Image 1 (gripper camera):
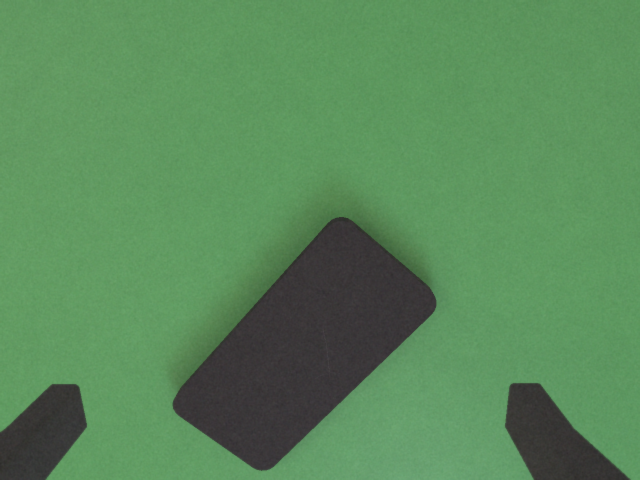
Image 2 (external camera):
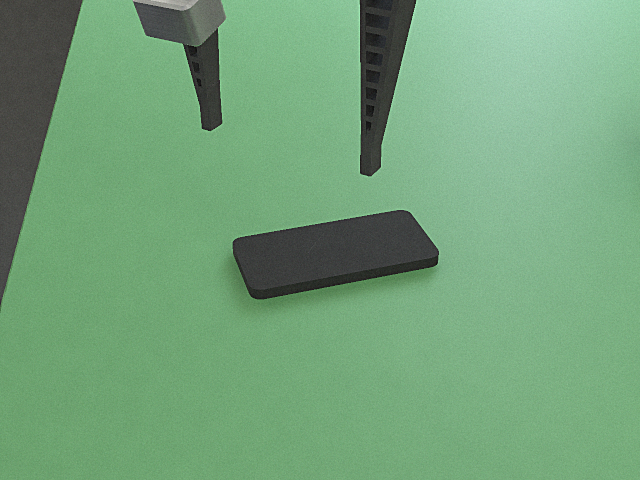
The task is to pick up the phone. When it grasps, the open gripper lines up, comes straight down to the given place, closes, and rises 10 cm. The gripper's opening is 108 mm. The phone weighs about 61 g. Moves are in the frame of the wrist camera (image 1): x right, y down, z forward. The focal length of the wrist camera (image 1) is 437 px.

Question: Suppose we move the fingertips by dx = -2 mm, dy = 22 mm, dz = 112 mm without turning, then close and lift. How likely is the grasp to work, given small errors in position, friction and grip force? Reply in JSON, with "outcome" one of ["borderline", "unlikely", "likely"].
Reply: {"outcome": "unlikely"}

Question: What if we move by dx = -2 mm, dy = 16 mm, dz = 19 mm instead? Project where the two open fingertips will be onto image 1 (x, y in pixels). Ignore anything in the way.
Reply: [112, 432] and [471, 433]
